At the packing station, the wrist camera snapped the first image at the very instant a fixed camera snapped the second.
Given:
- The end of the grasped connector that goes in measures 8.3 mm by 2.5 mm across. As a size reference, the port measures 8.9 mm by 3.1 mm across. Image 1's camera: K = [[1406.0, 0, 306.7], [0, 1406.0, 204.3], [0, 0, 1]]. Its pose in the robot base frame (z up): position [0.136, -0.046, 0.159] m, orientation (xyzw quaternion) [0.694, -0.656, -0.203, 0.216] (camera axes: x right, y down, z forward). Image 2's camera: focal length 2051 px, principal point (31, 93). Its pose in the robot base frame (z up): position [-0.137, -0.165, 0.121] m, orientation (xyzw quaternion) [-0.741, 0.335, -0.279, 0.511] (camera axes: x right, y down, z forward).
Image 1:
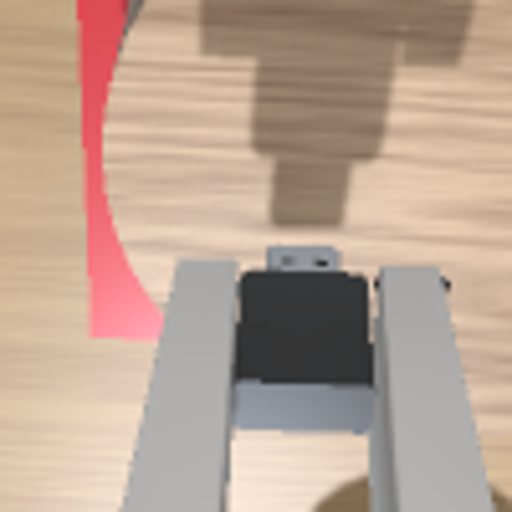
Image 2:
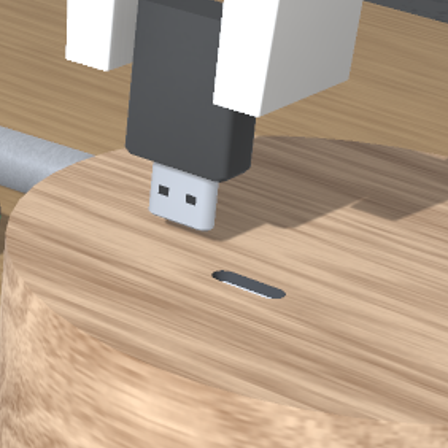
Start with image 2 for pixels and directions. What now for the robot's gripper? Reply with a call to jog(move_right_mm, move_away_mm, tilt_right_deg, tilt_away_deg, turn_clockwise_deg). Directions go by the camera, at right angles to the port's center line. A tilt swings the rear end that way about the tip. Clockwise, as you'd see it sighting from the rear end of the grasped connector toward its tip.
jog(8.0, -11.1, 0, 0, 0)
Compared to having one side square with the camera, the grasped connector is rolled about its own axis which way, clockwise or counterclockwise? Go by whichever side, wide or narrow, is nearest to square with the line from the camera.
clockwise
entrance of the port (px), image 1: (411, 285)
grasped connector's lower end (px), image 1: (303, 253)
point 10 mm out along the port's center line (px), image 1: (417, 342)
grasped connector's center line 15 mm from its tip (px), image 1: (303, 341)
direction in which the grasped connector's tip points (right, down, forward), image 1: [0.00, -0.57, 0.82]
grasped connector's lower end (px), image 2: (180, 220)
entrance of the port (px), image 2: (248, 284)
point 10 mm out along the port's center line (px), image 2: (258, 197)
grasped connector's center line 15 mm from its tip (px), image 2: (193, 93)
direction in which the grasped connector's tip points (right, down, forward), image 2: [-0.07, 0.94, 0.32]
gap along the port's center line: 2 mm
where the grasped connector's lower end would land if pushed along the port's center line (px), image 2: (179, 236)
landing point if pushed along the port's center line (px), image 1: (303, 242)
